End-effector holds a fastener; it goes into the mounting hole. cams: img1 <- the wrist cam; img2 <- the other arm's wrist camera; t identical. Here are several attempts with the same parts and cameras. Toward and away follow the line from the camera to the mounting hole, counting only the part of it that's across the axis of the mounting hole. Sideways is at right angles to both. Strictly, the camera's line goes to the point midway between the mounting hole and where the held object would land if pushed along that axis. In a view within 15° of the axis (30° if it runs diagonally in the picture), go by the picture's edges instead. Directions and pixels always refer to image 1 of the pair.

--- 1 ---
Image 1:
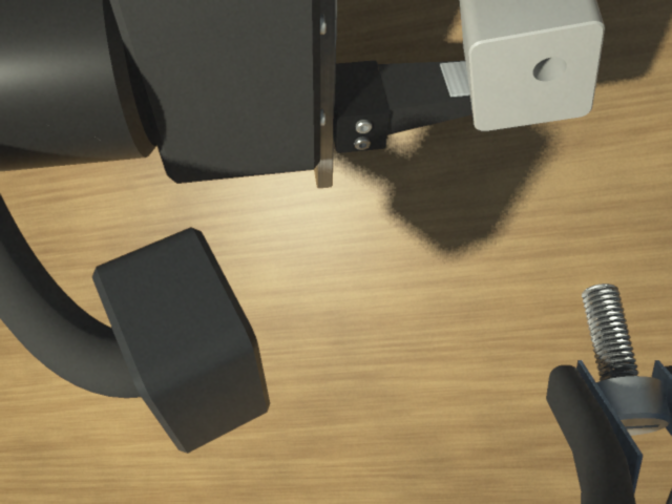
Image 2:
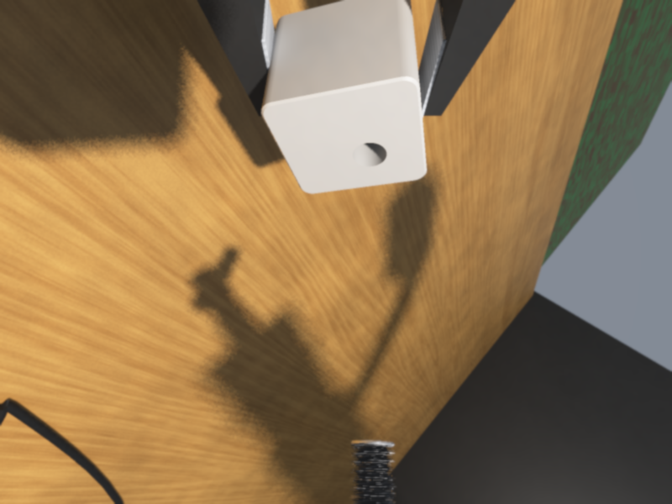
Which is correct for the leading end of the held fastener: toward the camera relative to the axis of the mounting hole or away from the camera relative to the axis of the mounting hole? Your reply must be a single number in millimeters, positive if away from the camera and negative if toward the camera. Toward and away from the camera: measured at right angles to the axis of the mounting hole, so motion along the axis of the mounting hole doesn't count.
0

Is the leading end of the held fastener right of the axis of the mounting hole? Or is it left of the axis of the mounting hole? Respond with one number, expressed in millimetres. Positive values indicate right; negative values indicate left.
0

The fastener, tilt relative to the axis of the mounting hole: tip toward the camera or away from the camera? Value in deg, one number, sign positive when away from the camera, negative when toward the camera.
0

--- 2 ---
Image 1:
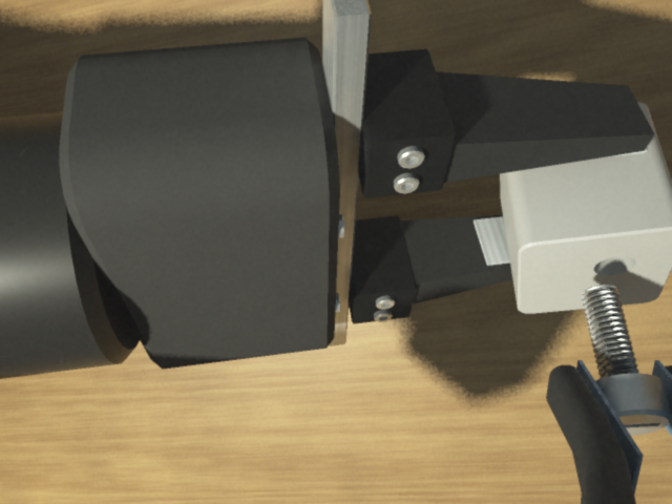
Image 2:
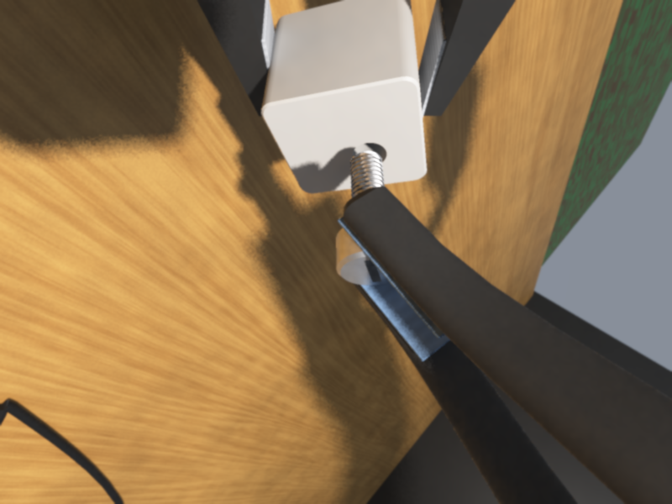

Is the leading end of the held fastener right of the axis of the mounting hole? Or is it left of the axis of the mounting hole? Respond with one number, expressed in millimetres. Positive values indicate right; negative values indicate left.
-4

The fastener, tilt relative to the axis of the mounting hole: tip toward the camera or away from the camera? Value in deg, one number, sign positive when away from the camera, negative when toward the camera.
3

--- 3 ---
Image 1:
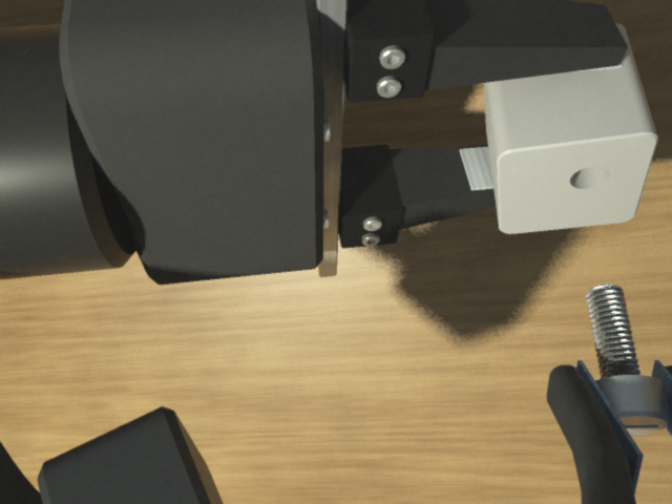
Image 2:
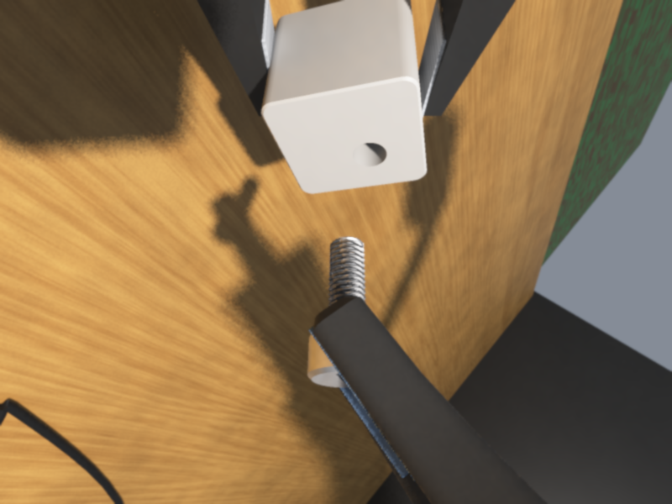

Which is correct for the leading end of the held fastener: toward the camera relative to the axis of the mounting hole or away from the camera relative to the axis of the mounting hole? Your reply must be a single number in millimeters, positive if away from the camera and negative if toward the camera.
5

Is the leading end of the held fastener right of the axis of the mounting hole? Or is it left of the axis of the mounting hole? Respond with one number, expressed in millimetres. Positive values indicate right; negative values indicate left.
-2

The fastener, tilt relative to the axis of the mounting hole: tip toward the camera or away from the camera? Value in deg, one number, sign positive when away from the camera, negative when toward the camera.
2

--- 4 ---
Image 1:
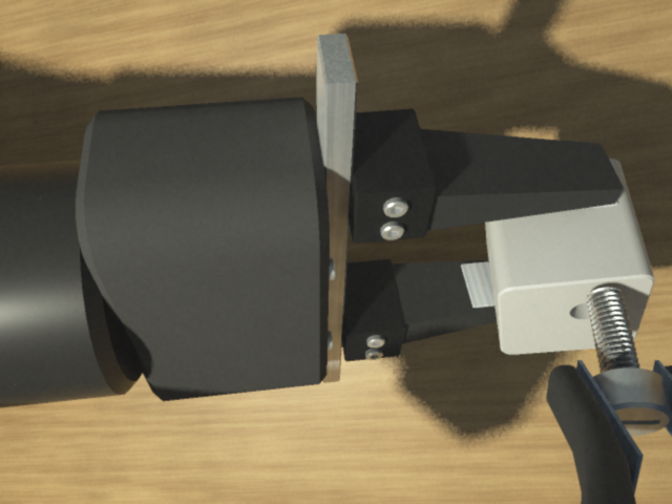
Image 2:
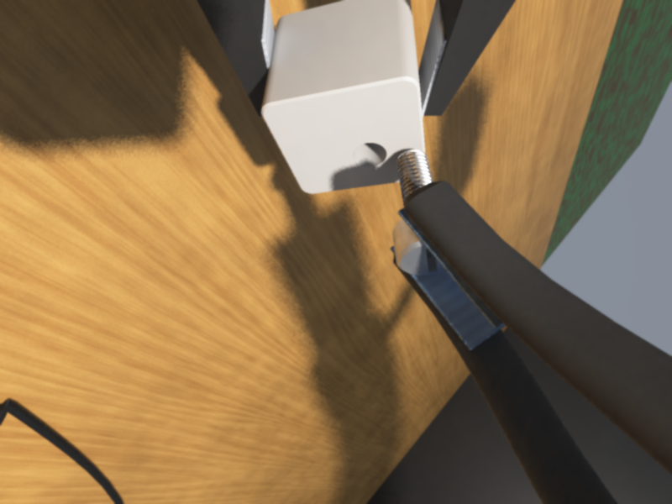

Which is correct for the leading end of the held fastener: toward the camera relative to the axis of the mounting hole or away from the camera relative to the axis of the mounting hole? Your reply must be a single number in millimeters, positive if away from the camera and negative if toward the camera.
-10

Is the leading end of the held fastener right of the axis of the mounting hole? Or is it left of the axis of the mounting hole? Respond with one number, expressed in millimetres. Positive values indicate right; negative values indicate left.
4

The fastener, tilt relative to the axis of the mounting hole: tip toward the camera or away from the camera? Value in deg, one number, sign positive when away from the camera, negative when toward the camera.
6

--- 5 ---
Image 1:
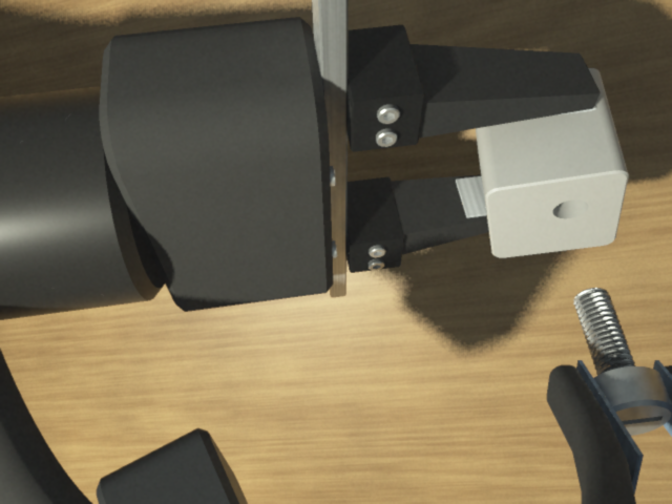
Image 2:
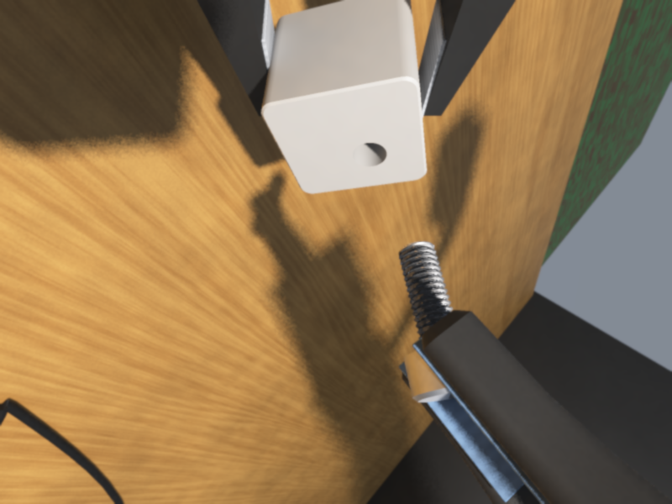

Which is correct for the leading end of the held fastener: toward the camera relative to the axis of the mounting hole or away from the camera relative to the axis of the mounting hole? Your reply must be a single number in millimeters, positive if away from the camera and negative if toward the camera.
-10

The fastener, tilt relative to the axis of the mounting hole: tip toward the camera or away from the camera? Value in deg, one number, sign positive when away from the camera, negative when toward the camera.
9
